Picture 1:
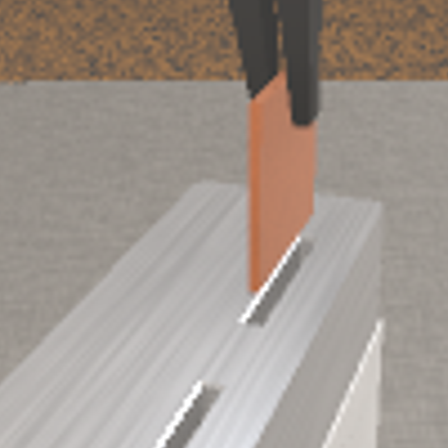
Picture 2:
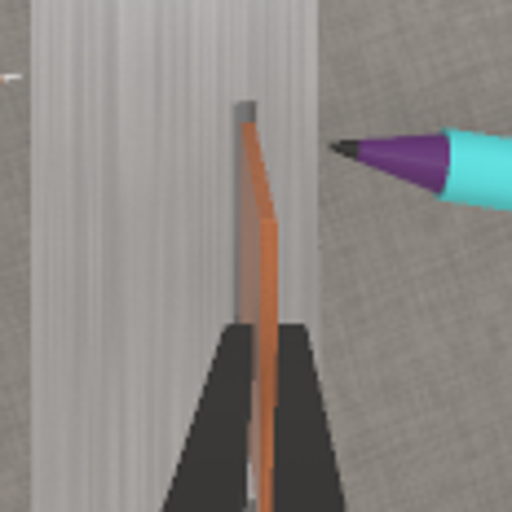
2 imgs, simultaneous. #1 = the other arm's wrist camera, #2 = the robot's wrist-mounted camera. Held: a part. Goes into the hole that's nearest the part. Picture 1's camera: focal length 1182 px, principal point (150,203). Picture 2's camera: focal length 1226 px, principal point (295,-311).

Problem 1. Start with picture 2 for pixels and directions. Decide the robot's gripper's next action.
It's lined up and straight, so slide it straight in.
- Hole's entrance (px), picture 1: (282,276)
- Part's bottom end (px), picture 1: (283,250)
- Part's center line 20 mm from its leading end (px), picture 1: (285,152)
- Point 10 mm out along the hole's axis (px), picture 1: (283,229)
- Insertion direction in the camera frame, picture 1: [0.03, 0.93, 0.38]
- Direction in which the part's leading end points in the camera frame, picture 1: [0.02, 0.93, 0.38]
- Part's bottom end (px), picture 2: (247,248)
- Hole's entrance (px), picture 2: (245,232)
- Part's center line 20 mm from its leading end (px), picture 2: (258,315)
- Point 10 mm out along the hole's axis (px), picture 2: (249,261)
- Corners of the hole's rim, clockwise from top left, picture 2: (234,105), (255,104), (255,359), (234,360)
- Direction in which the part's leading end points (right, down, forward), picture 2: [-0.11, 0.00, 0.99]
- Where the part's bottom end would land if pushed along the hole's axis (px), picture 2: (245,232)
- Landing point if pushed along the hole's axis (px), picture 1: (282,276)
